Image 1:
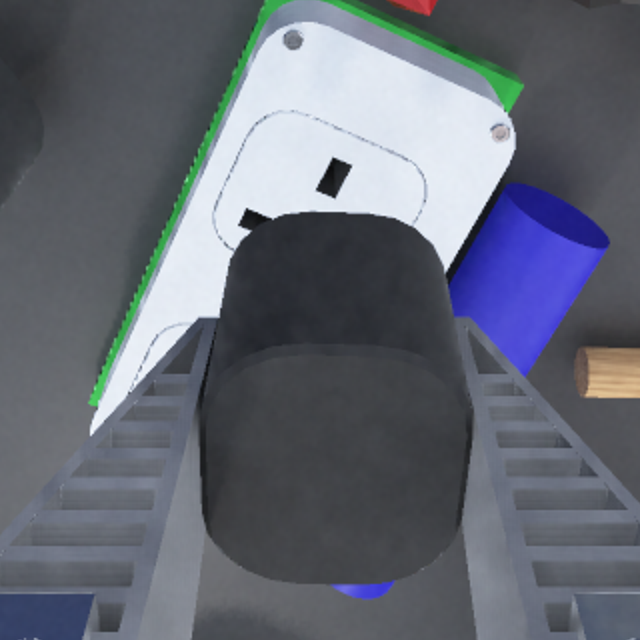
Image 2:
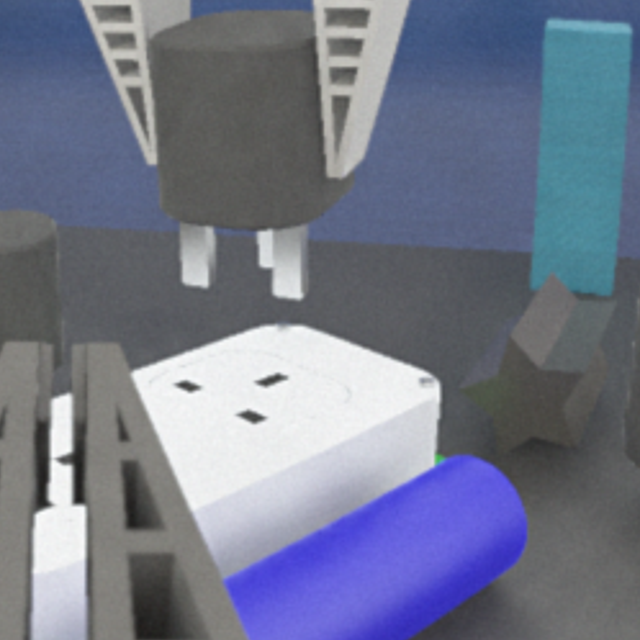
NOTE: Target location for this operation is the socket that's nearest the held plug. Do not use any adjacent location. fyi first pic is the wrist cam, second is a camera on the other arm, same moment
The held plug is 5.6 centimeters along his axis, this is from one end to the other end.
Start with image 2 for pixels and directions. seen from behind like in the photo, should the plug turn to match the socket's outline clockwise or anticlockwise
clockwise
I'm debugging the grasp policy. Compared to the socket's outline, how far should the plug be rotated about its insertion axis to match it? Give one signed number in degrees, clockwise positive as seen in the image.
23°
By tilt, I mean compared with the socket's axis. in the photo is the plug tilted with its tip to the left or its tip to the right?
right
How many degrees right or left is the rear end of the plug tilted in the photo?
2° left.
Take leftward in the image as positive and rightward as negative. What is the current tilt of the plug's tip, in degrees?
-2°
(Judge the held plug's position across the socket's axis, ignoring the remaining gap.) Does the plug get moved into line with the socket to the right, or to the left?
left
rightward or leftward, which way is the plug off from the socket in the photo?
rightward
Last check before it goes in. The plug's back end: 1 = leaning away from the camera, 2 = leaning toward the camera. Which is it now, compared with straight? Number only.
2
